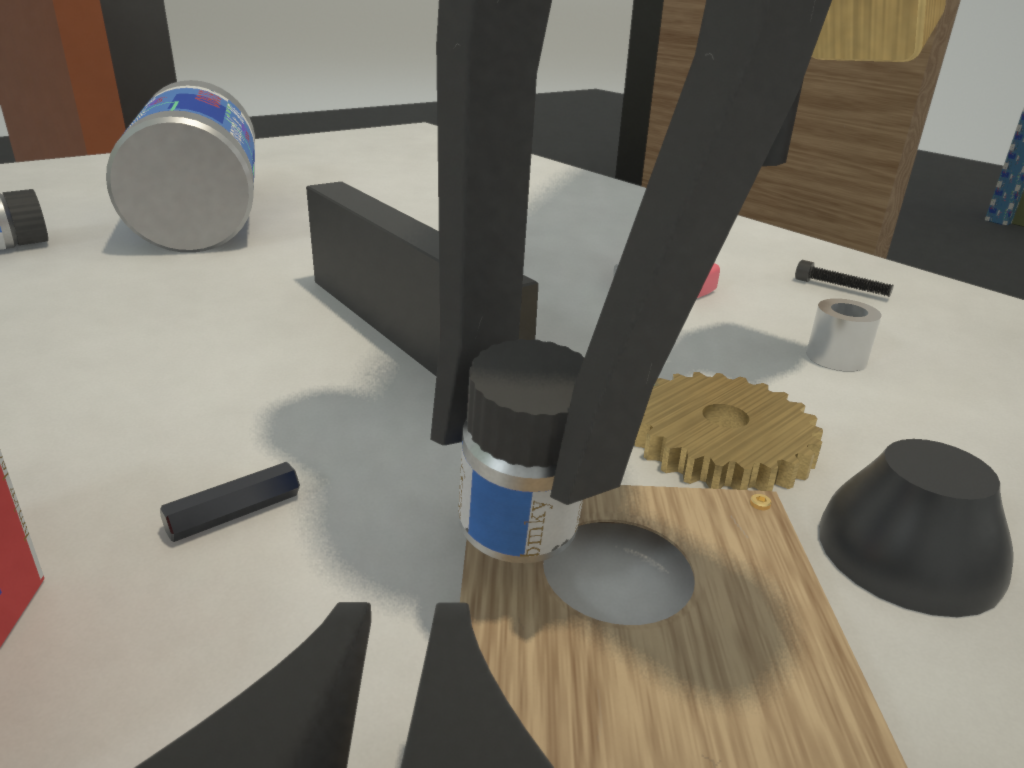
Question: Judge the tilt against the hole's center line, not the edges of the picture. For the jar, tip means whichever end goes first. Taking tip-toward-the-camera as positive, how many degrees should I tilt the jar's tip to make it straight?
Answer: 6 degrees

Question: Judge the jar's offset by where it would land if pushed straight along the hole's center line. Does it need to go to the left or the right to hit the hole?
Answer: right

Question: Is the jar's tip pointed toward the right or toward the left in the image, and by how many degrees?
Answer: Toward the left, 3°

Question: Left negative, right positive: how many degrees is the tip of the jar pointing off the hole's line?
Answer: -3°
